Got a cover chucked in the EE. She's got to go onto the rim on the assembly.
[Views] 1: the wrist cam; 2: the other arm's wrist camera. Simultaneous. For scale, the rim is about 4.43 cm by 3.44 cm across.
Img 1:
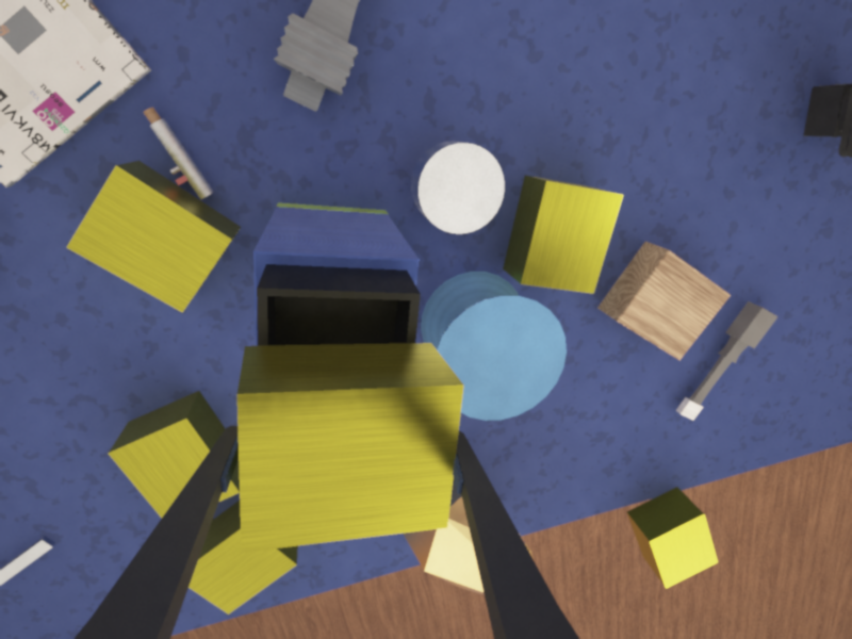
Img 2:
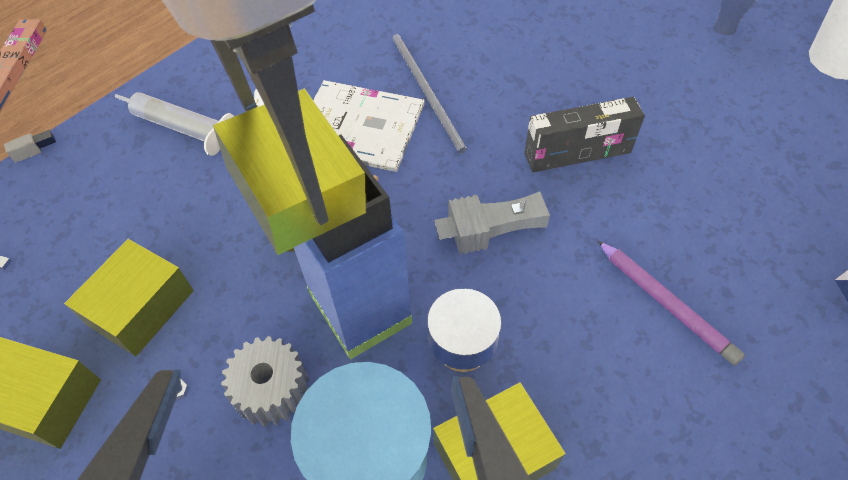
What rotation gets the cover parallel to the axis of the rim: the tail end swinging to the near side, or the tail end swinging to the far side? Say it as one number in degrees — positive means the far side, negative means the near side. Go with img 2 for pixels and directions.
3
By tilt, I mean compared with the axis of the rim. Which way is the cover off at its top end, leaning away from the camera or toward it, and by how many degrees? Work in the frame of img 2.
Toward the camera, 3°
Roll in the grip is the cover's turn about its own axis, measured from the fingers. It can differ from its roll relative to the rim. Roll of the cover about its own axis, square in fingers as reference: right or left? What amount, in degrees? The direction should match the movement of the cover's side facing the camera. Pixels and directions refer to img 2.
0°
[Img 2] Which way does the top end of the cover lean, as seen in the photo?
Right
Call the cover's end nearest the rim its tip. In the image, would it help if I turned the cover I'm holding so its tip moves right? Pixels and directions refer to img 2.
Yes
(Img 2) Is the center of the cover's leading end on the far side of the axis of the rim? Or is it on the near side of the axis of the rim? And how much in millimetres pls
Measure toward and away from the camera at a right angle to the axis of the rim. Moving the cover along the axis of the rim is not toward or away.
5 mm to the near side
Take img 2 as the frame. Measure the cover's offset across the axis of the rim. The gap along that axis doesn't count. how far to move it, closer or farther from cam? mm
farther, 5 mm
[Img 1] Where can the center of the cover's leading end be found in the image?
(340, 410)
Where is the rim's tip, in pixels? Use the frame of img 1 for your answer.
(338, 348)
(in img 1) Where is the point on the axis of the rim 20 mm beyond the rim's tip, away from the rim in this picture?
(341, 381)
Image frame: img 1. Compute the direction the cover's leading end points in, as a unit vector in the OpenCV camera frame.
[-0.26, -0.31, 0.91]
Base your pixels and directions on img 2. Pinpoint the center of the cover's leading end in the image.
(295, 190)
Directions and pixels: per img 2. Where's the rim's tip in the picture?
(330, 180)
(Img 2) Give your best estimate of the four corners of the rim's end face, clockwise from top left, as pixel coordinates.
(274, 165), (341, 133), (389, 196), (319, 232)
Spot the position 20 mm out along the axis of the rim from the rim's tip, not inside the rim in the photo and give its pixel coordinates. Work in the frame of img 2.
(324, 151)
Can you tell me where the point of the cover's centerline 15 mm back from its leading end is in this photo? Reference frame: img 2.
(291, 169)
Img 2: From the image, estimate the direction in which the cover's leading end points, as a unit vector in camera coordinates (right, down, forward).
[-0.05, 0.52, 0.85]
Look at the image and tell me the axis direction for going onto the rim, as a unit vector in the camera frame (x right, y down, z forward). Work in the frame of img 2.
[0.03, 0.55, 0.83]
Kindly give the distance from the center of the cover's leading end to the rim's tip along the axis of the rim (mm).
6
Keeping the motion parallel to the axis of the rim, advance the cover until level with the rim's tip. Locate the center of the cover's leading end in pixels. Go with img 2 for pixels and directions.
(297, 198)
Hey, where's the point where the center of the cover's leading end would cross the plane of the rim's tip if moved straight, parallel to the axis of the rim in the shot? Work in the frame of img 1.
(339, 400)
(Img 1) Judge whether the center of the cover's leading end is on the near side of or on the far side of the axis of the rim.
far side
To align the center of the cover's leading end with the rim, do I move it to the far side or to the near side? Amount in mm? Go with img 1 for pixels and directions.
17 mm to the near side
